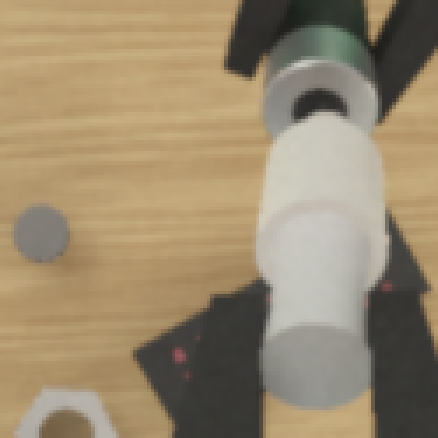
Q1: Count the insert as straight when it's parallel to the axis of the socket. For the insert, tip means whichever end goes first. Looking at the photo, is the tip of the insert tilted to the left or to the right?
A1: To the right.
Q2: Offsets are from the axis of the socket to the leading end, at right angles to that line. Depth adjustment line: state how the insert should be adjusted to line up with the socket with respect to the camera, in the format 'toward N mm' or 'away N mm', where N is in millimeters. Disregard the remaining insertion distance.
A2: toward 3.4 mm
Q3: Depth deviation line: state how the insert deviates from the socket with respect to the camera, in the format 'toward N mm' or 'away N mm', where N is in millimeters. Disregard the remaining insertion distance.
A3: away 3.4 mm
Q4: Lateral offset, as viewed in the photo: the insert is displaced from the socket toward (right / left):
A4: Right
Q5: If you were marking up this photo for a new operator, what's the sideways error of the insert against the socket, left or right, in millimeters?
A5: Right, 1.0 mm
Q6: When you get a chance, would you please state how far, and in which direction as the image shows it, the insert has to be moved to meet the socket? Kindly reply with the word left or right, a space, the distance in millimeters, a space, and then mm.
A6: left 1.0 mm
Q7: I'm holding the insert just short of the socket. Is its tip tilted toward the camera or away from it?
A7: Away from the camera.
